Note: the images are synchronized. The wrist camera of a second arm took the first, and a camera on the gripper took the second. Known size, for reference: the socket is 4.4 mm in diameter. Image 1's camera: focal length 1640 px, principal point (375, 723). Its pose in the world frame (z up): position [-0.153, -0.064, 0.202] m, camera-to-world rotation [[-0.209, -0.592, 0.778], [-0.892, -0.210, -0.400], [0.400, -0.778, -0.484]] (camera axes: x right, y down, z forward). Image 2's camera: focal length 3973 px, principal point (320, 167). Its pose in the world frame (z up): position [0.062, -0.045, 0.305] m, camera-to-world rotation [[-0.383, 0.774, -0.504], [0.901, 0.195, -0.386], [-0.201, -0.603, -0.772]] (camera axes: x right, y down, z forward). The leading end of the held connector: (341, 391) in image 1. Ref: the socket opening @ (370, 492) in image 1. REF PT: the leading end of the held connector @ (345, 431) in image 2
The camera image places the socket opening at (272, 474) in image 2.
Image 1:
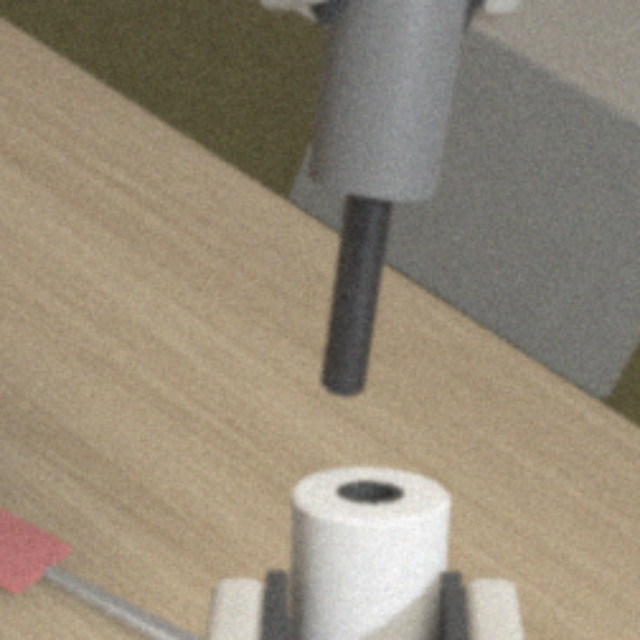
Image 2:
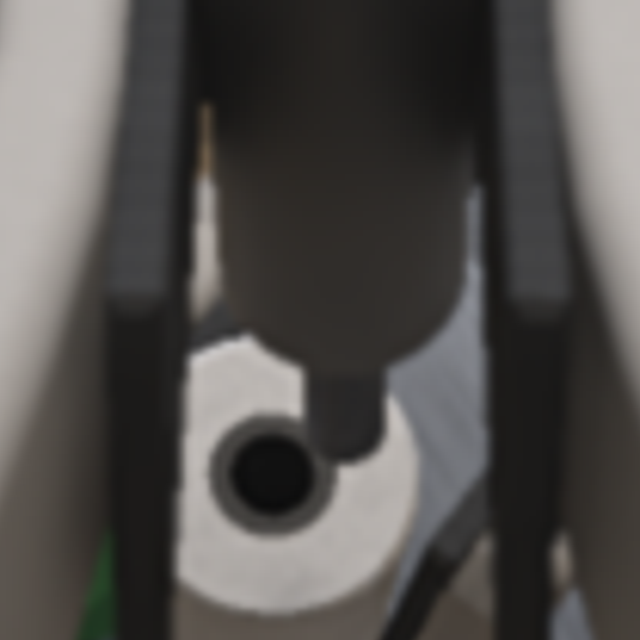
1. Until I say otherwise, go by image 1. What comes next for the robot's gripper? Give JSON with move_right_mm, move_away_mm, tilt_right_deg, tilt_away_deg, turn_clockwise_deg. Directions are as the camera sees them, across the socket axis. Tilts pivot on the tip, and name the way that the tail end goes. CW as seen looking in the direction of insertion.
{"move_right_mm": 2.9, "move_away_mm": 1.0, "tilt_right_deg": -6, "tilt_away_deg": 2, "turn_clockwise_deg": 0}
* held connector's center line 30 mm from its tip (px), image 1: (394, 29)
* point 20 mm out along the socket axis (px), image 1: (378, 271)
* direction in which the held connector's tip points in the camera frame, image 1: [-0.15, 0.86, 0.49]
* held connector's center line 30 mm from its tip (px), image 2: (341, 127)
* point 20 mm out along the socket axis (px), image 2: (295, 335)
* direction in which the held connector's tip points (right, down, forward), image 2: [0.01, 0.46, 0.89]
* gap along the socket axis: 9.6 mm
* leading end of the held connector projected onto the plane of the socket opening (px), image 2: (332, 493)
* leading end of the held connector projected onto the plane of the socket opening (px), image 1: (338, 495)
